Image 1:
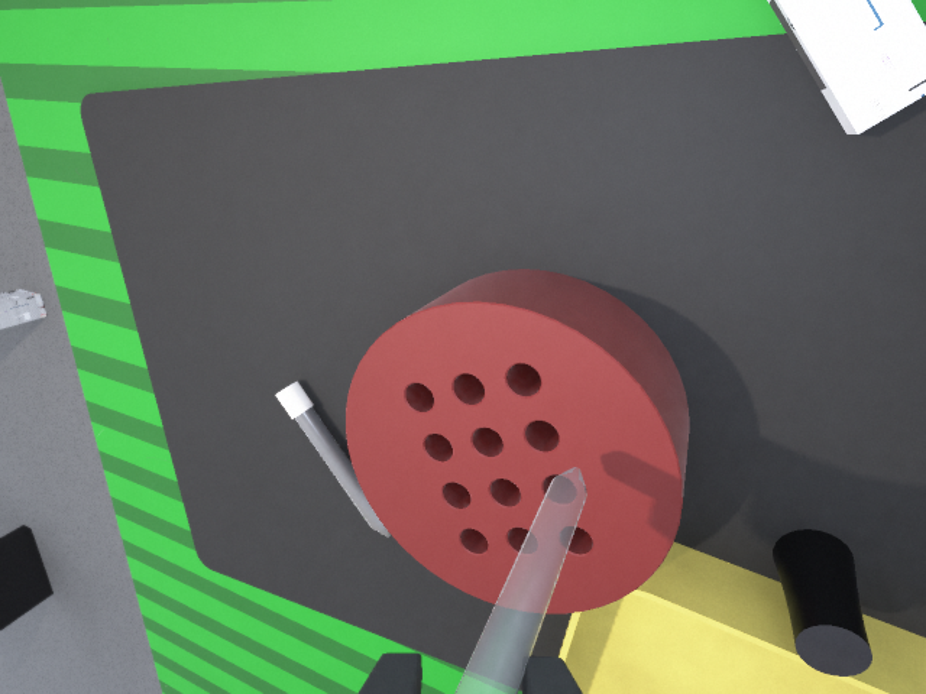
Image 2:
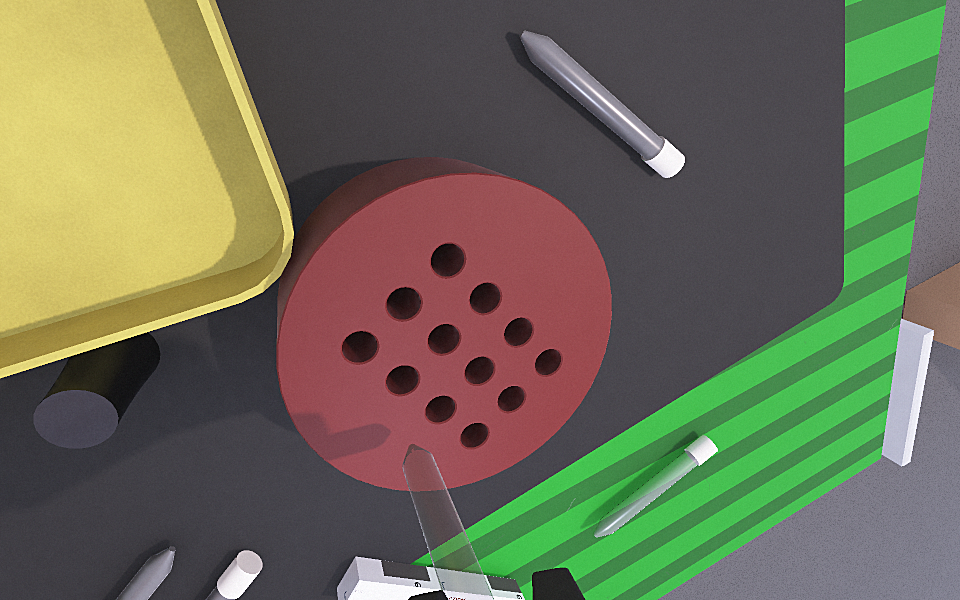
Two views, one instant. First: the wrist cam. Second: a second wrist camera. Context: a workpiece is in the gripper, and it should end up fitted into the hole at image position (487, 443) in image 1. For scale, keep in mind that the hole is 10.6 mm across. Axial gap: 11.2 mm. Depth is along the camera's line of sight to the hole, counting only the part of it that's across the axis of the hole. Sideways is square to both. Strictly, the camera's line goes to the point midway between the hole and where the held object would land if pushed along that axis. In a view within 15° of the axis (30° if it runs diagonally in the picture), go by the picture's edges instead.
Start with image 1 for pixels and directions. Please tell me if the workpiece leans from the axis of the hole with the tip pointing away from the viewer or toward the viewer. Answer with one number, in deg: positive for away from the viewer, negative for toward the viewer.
-3
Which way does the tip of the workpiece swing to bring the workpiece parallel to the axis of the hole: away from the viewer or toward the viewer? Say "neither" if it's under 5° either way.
neither
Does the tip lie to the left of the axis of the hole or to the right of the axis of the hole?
Right
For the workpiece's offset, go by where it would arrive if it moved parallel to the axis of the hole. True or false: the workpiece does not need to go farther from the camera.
False
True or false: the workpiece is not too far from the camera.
True
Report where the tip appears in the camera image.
[576, 470]
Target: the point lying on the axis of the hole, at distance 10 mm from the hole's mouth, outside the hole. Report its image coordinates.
[475, 459]
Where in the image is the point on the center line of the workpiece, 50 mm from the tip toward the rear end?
[517, 617]
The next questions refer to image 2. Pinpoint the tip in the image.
[412, 447]
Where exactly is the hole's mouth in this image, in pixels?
[479, 371]
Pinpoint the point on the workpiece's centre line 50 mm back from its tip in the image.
[459, 574]
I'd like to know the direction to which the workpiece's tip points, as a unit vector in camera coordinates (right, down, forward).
[-0.34, -0.31, 0.89]
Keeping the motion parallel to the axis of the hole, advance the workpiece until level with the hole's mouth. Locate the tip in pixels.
[404, 426]
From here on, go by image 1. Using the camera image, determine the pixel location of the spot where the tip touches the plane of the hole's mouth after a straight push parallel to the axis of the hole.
[584, 450]
